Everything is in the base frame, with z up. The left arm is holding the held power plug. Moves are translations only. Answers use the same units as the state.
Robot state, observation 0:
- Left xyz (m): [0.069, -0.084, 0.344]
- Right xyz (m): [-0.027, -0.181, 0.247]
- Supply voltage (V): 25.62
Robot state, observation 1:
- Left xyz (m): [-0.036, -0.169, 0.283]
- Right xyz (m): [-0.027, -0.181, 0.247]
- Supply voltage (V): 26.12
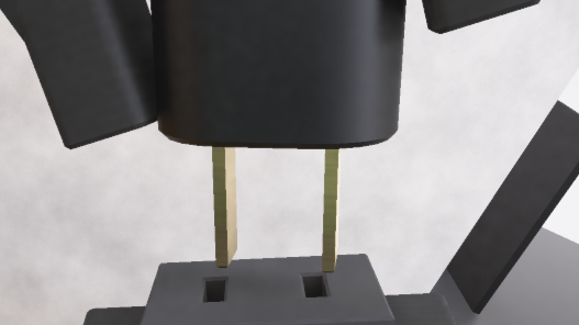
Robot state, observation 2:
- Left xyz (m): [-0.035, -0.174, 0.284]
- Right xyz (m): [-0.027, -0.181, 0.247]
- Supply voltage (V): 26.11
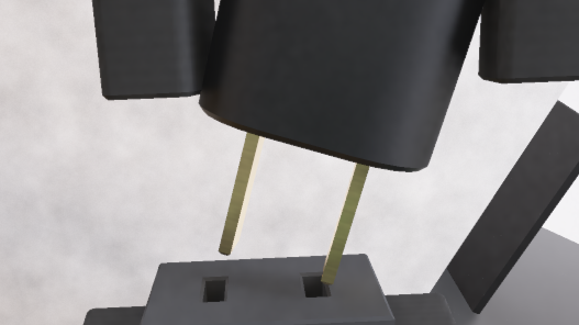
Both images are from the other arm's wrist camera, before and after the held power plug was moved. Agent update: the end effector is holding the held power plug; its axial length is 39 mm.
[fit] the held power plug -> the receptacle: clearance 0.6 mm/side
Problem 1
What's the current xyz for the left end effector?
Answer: [-0.035, -0.174, 0.284]
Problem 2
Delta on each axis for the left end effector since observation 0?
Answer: [-0.104, -0.090, -0.060]
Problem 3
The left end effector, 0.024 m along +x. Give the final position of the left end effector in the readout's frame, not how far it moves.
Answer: [-0.011, -0.174, 0.284]
